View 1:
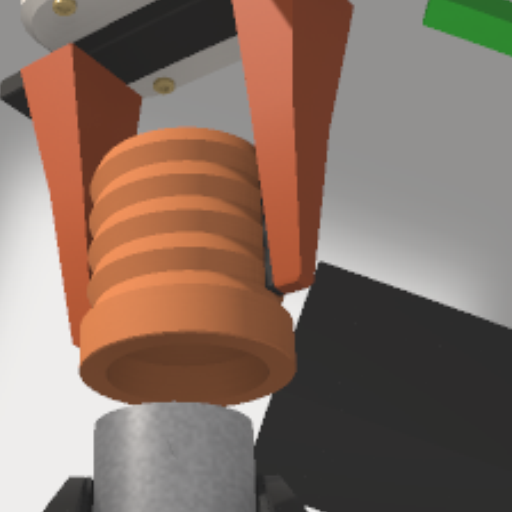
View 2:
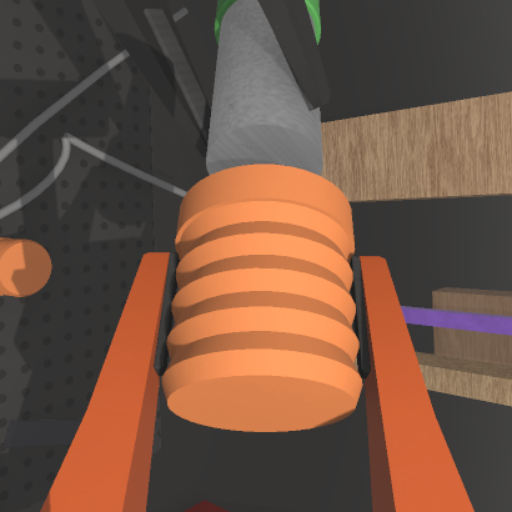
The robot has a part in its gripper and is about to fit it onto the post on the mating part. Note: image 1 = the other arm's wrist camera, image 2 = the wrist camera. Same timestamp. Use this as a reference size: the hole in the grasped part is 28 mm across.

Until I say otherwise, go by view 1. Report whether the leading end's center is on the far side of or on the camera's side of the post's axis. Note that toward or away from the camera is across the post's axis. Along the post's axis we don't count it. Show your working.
View 1: leading end at (187, 375), post at (173, 428)
View 2: leading end at (265, 219), post at (264, 166)
Let g be the gap along the axis, d the offset away from view 1's camera, and s the offset to the right in view 1
s ≈ 2.5 mm
In view 1 it looks 9.0 mm out along the axis: 0.95 g - 0.31 d = 9.0
In view 2 it looks 11.5 mm out along the axis: 0.76 g + 0.53 d + 0.38 s = 11.5
Solving: g = 10.9 mm, d = 4.3 mm
Answer: Far side

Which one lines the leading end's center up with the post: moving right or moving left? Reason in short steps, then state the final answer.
Leading end at (187, 375), post at (173, 428)
Gap along the axis ≈ 10.9 mm
Pushed straight on, it lands at (188, 435)
Its miss has a component of 14.9 px right
Scale that way ≈ 6.06 px/mm
Offset = 14.9 / 6.06 = 2.5 mm
Answer: Left

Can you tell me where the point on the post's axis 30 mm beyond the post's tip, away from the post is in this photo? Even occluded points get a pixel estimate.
(172, 263)

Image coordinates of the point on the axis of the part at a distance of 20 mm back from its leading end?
(186, 270)

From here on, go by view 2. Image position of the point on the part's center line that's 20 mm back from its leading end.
(264, 302)

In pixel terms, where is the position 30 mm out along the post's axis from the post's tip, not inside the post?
(261, 287)

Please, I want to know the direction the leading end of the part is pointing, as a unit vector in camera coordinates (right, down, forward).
[0.01, -0.80, 0.60]

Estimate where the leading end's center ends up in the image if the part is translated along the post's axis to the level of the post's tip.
(266, 180)

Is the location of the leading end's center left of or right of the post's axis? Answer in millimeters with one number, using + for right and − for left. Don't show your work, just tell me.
0.5
